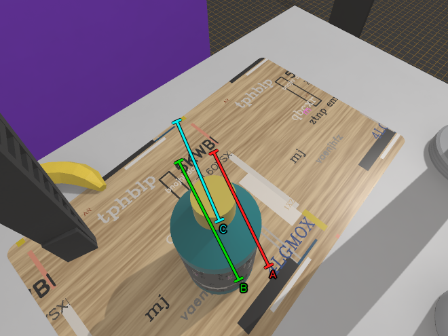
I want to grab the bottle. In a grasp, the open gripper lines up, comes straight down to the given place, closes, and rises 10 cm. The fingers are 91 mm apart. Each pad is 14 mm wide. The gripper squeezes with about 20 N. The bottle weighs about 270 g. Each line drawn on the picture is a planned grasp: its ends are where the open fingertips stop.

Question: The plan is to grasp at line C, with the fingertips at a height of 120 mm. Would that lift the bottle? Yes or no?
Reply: No
